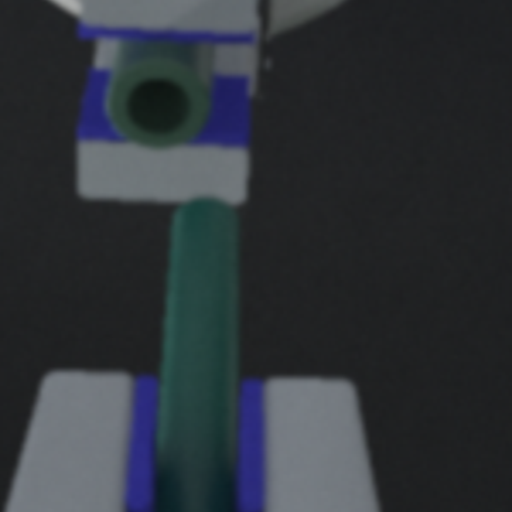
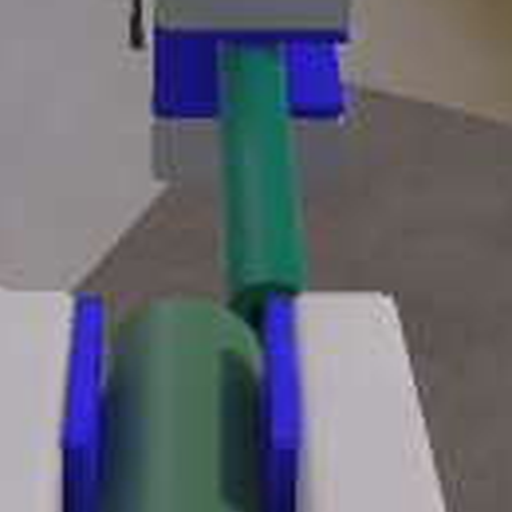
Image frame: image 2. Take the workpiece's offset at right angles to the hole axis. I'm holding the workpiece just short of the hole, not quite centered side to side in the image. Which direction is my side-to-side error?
Rightward.
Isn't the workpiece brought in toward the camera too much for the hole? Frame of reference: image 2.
No
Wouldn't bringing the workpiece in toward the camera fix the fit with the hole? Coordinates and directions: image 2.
Yes
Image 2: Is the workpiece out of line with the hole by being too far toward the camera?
No
